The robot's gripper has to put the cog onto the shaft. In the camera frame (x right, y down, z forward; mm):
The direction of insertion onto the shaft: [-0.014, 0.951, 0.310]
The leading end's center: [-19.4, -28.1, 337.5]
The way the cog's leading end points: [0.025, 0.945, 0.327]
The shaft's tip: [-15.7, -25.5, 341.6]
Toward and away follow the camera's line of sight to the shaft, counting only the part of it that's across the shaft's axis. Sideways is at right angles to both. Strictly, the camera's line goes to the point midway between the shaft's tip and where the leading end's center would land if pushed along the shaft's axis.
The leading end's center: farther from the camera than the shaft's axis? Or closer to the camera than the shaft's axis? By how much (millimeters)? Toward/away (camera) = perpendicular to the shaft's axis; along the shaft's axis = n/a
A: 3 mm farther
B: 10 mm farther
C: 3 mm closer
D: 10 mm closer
C
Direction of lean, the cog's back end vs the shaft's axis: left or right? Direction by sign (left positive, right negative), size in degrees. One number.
2
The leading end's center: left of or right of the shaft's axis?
Left
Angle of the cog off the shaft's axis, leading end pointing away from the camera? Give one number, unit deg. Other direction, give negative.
1
